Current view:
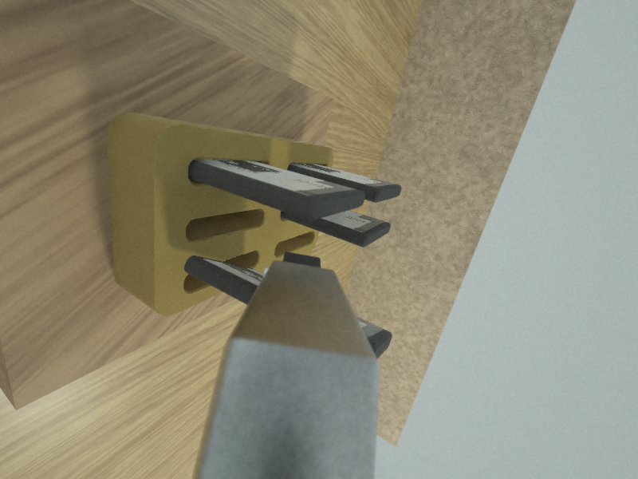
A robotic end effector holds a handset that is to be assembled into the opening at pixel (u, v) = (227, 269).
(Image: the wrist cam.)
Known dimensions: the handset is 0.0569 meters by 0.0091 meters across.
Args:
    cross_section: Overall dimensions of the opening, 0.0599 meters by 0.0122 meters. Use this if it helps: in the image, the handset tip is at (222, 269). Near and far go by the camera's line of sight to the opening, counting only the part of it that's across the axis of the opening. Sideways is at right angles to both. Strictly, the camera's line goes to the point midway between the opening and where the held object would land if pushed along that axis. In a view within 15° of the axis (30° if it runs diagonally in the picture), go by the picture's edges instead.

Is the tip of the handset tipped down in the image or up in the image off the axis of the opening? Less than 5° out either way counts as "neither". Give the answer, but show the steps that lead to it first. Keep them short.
Tip at (222, 269)
50 mm back along its center line: (294, 304)
If it were straight, that would be at (293, 306)
The difference has a component of 1.9 px up in the image
At about 2.06 px/mm, that's 1.9 / 2.06 = 0.9 mm
Its tail end leans asin(0.9 / 50) = 1° that way, so its tip points down in the image
So: neither
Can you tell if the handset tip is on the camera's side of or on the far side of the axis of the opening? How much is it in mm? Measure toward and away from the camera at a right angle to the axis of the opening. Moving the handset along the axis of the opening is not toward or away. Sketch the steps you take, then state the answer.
Tip at (222, 269), opening at (227, 269)
Gap along the axis ≈ 7.7 mm
Pushed straight in, it lands at (213, 264)
Its miss has a component of 14.9 px towards the camera
Scale that way ≈ 1.1 px/mm
Offset = 14.9 / 1.1 = 13.5 mm
So: camera's side, 13.5 mm
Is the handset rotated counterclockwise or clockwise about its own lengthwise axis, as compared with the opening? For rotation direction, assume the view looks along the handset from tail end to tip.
clockwise
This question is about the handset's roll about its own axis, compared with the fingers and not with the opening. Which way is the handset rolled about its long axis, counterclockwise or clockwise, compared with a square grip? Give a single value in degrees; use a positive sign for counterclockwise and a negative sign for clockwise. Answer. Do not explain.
-26
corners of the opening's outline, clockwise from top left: (185, 275), (260, 249), (258, 264), (184, 294)
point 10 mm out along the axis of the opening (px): (239, 275)
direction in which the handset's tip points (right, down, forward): [-0.86, -0.31, 0.40]
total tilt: 2°
